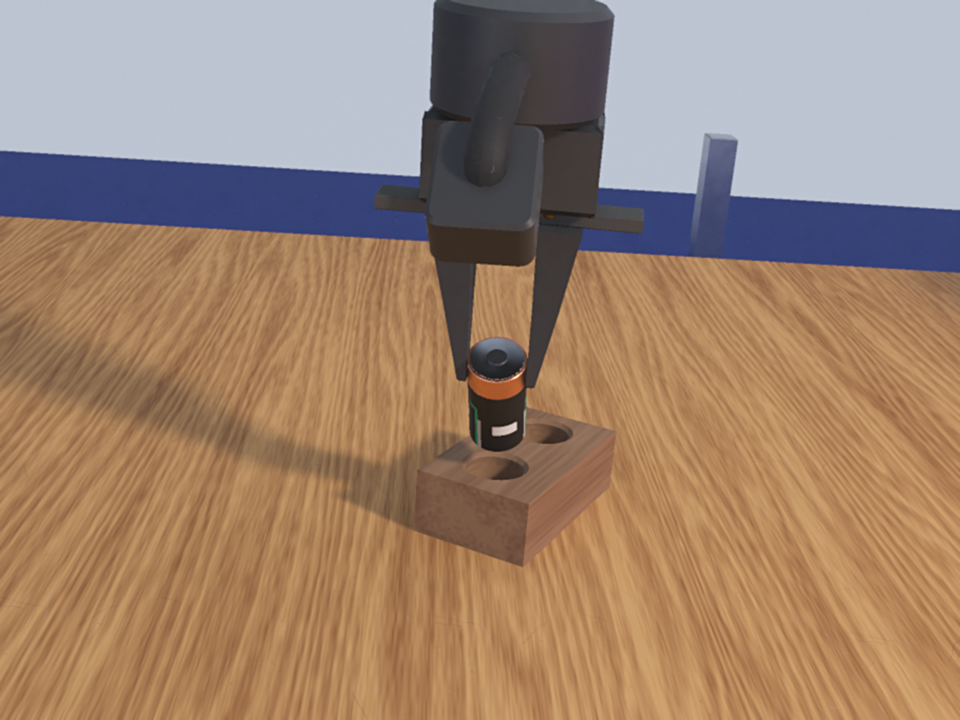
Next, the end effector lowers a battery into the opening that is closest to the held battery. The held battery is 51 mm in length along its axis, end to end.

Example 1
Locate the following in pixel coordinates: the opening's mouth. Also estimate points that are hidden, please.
[495, 465]
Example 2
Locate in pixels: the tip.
[497, 429]
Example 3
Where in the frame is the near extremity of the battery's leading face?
[496, 452]
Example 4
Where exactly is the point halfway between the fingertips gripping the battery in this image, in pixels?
[496, 380]
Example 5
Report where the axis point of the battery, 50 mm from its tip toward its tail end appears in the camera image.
[497, 358]
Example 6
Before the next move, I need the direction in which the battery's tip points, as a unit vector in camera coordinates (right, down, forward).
[0.01, 0.65, 0.76]
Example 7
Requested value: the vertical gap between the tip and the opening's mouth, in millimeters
18.1 mm
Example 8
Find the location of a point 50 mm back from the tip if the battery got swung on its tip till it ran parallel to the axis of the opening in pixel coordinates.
[505, 326]
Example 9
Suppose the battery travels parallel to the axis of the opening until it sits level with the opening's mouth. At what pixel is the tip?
[494, 465]
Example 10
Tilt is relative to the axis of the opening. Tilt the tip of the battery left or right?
Left
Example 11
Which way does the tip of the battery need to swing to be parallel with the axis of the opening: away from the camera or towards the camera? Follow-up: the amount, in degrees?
Towards, 29.3 deg
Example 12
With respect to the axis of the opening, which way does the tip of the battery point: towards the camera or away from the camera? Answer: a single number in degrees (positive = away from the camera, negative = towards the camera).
29.3
